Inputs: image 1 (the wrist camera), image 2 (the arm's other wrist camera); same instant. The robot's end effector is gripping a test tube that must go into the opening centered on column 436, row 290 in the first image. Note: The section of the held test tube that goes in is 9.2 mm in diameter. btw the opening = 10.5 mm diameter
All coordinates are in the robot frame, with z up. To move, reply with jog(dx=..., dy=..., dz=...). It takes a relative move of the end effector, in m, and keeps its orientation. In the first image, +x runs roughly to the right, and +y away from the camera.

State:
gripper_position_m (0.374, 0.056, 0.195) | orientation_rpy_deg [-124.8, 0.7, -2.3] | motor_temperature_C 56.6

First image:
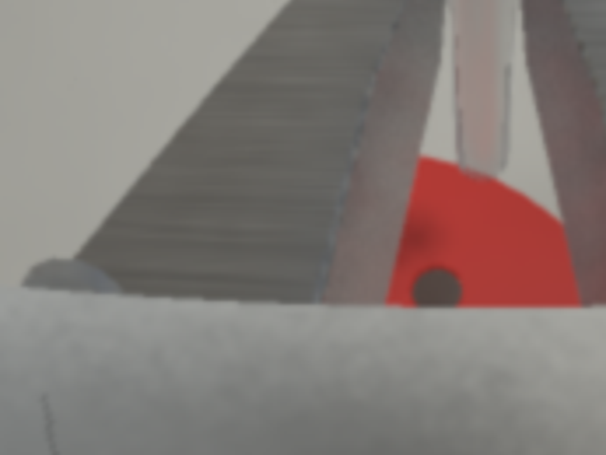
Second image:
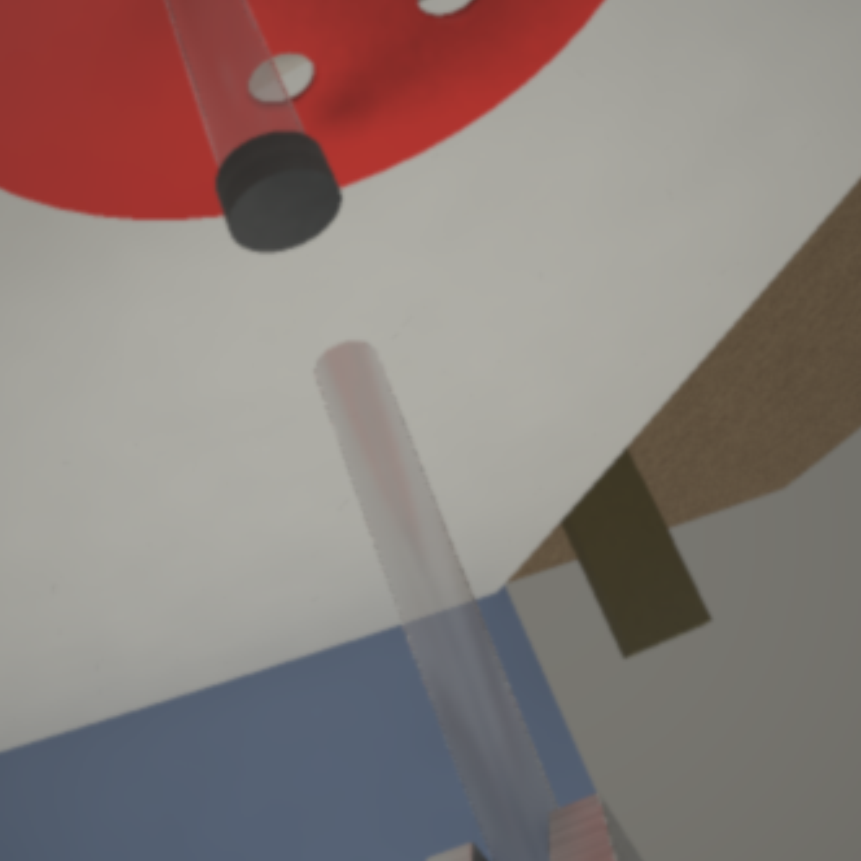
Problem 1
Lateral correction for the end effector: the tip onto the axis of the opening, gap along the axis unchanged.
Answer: jog(dx=-0.010, dy=-0.009, dz=0.000)

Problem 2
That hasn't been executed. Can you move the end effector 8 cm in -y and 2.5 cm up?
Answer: jog(dx=0.000, dy=-0.080, dz=0.025)

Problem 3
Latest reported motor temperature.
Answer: 56.6 C
